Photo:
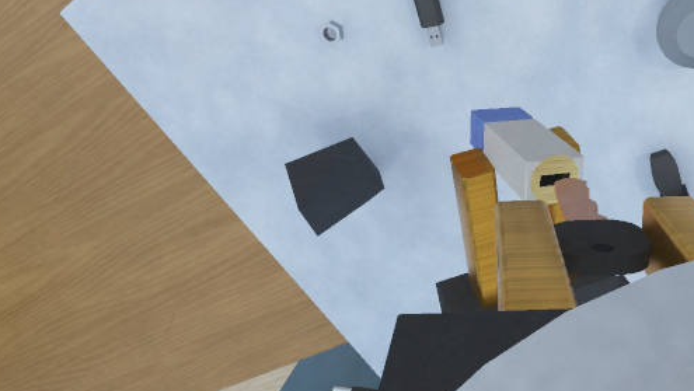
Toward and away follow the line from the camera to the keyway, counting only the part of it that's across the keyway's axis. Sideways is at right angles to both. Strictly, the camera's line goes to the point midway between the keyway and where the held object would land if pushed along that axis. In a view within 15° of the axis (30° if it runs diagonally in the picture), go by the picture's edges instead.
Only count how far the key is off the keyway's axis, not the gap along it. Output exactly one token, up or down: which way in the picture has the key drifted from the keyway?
up
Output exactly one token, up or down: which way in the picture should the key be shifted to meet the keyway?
down
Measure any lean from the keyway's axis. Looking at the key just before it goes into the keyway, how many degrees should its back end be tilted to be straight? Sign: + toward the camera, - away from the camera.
-19°
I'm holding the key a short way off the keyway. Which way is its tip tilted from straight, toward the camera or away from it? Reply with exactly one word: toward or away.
away
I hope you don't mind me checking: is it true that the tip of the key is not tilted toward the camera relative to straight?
Yes
